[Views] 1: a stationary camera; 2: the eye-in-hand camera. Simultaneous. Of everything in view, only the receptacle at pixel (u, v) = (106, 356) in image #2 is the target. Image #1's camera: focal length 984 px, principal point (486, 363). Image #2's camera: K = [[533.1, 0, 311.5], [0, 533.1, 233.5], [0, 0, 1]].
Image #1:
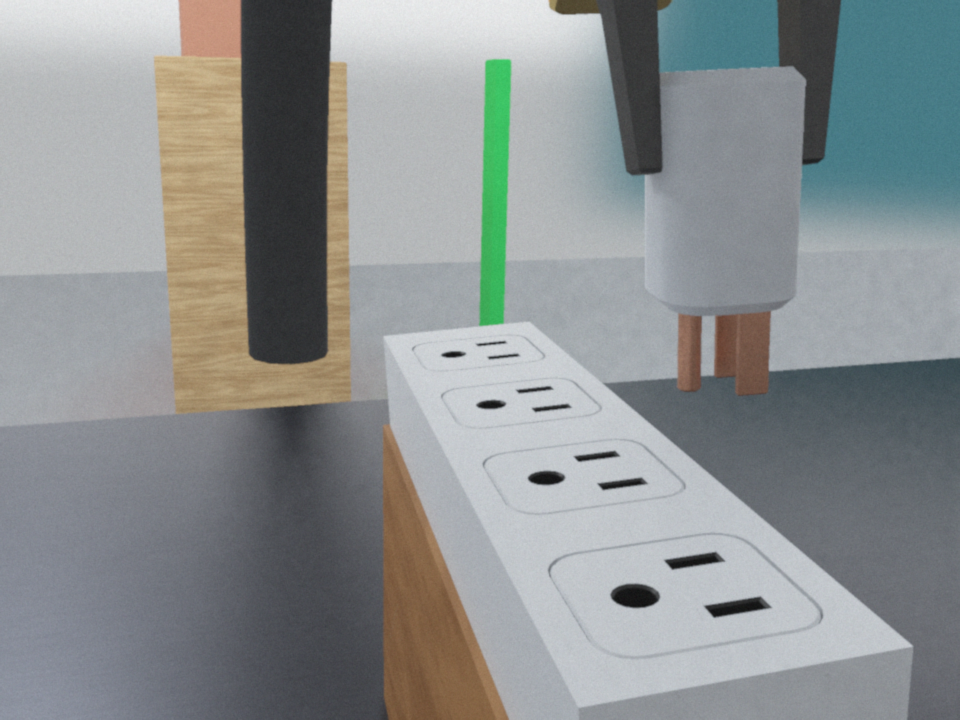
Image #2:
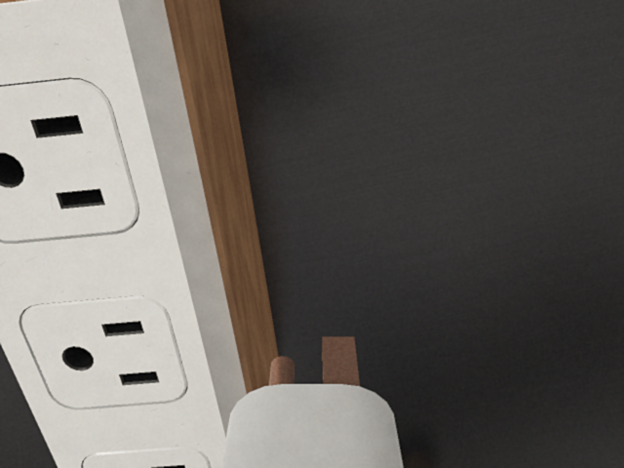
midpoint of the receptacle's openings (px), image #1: (519, 401)
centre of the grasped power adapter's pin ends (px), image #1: (716, 387)
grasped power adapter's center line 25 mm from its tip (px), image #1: (718, 268)
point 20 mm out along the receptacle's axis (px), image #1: (515, 306)
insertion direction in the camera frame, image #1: [0.05, 0.96, 0.28]
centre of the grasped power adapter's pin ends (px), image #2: (311, 363)
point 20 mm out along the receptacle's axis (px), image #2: (65, 435)
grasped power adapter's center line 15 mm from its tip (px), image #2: (311, 420)
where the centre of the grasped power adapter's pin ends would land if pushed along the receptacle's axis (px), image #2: (311, 363)
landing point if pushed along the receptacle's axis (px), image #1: (716, 387)
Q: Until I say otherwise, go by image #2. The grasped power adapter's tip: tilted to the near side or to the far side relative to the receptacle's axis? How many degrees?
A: 0.0 deg
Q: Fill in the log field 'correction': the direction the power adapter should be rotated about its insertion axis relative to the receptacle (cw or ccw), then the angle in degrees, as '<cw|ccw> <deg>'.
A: ccw 5.9
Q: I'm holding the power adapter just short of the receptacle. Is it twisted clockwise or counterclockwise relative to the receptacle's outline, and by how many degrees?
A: Clockwise, 5.9 degrees.
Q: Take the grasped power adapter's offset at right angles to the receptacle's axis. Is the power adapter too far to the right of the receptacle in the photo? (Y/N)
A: Y
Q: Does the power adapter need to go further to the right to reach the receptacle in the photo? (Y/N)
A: N
